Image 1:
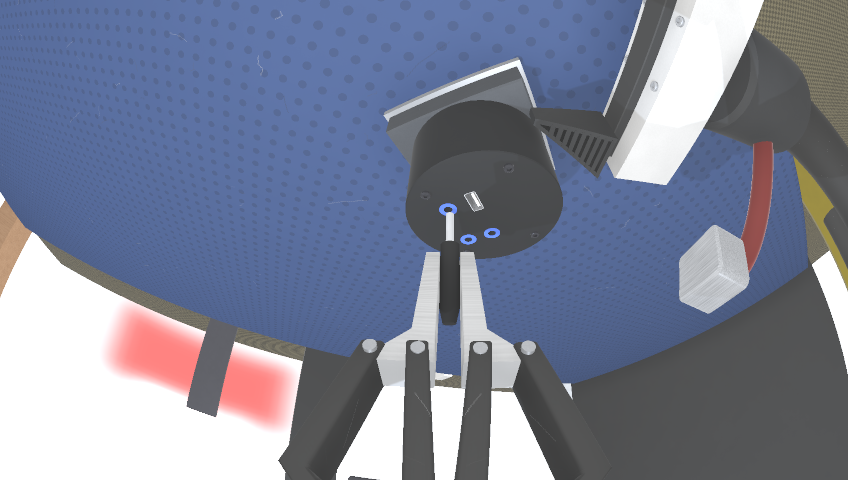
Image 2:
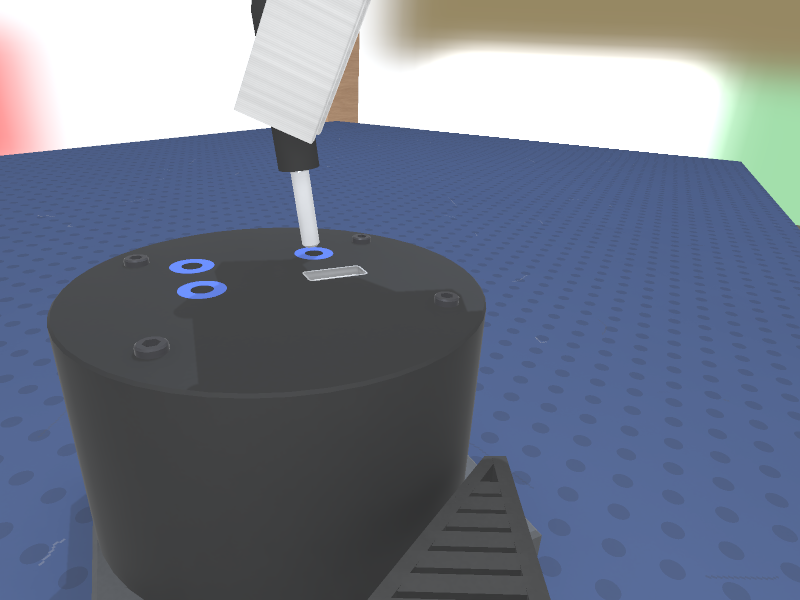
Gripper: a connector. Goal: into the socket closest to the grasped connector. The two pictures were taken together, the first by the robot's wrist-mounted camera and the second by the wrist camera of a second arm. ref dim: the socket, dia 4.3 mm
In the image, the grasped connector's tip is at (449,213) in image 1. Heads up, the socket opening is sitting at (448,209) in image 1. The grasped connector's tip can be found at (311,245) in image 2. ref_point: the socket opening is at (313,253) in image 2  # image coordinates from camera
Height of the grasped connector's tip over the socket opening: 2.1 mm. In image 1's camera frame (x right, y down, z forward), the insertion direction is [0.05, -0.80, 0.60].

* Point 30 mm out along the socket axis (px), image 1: (447,259)
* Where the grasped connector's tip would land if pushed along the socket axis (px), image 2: (311,254)
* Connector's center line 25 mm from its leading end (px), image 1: (449,258)
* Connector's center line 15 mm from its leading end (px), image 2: (301,181)
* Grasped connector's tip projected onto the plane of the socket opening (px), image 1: (449,210)
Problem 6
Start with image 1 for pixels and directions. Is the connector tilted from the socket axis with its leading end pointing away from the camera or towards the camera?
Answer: Towards
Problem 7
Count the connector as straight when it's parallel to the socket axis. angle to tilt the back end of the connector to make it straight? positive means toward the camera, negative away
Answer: +8°
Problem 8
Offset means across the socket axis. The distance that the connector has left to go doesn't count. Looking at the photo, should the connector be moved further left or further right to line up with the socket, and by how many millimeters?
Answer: Further left, 0.9 mm
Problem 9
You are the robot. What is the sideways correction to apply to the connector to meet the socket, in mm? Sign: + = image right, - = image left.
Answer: -0.9 mm
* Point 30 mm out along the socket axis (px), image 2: (312,120)
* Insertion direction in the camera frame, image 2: [-0.05, 0.92, 0.40]
